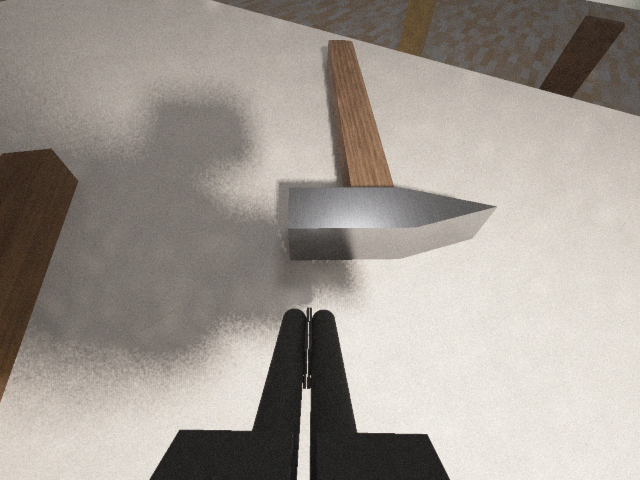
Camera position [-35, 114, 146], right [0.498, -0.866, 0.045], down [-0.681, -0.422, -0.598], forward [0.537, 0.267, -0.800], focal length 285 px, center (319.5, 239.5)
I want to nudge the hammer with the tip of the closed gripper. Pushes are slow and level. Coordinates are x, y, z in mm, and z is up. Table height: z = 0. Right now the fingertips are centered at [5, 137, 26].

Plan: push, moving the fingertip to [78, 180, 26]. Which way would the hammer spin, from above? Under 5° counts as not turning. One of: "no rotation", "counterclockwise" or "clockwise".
clockwise
